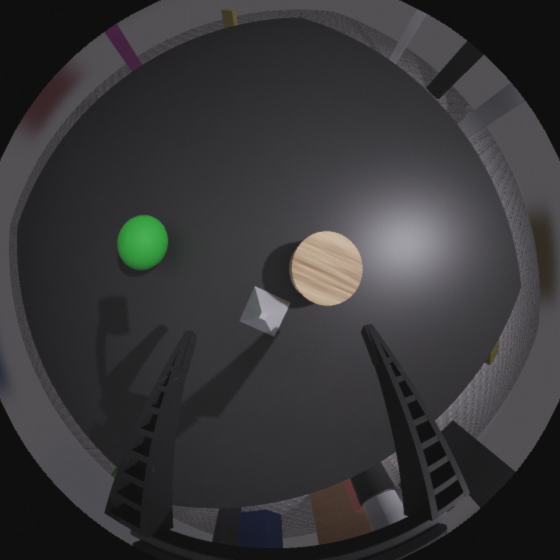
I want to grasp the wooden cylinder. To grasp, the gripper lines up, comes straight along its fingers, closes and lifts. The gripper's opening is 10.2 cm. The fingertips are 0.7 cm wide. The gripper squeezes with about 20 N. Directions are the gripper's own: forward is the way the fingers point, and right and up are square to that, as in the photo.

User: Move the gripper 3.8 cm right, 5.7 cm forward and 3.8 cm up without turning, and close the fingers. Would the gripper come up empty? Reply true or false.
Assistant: true

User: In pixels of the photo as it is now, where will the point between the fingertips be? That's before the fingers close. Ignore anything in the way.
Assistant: [329, 231]

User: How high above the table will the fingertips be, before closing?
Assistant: 3.6 cm
